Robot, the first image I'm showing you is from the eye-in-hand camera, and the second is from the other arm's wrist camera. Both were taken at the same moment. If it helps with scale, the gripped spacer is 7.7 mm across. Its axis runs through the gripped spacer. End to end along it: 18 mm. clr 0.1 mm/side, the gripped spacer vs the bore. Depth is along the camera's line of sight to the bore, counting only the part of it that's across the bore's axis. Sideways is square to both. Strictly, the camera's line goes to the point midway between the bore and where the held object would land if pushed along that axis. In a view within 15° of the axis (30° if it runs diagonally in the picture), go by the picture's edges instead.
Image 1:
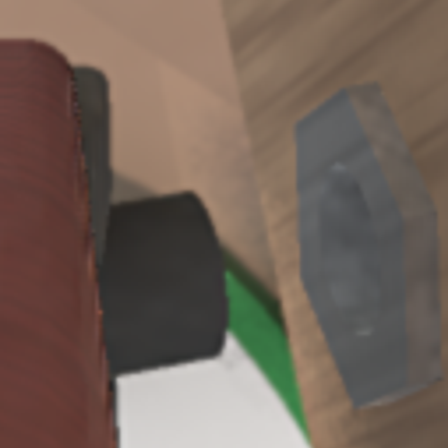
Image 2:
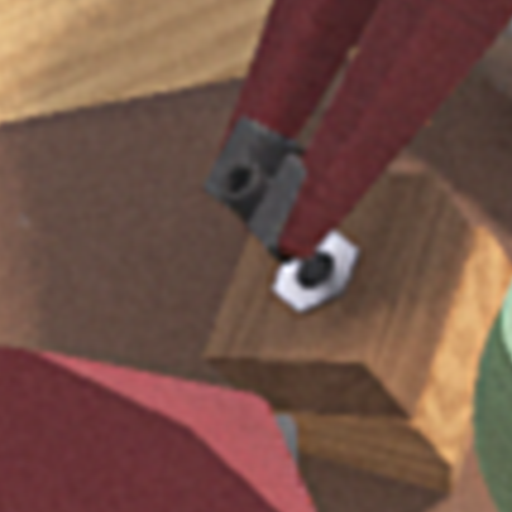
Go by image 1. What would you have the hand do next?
It's lined up and straight, so slide it straight in.
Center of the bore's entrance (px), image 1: [349, 249]
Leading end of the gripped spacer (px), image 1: [201, 274]
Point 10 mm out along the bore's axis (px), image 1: [146, 285]
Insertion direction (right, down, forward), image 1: [0.93, -0.09, 0.36]
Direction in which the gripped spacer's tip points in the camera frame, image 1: [0.93, -0.10, 0.36]
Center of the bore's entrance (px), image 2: [315, 269]
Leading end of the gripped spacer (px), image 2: [293, 245]
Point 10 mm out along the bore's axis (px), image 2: [286, 235]
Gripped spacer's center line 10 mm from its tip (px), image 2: [263, 210]
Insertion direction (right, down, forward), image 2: [0.42, 0.46, 0.78]
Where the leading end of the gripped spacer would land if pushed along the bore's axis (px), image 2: [314, 270]
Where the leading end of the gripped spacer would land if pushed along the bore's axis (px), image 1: [348, 248]
